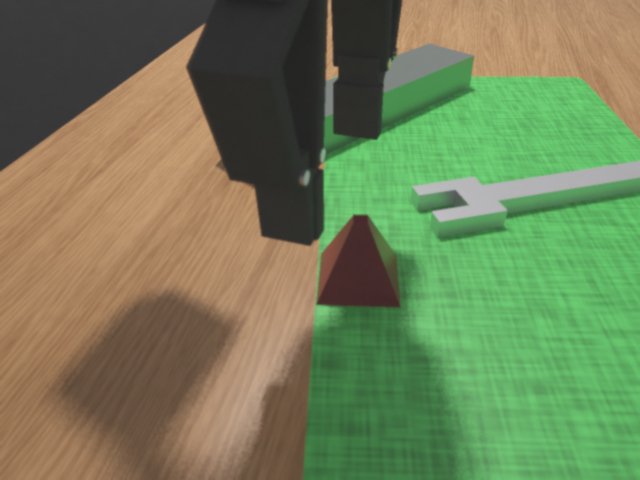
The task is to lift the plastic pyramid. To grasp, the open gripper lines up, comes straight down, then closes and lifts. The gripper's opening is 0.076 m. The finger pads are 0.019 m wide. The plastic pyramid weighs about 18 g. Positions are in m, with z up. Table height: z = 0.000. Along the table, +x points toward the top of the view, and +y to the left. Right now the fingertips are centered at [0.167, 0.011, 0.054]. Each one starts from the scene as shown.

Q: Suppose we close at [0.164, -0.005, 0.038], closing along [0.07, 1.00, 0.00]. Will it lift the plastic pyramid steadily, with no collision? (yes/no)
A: no

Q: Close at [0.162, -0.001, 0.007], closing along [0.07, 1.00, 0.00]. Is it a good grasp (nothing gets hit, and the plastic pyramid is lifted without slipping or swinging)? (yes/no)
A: yes

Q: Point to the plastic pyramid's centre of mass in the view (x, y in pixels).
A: [359, 262]
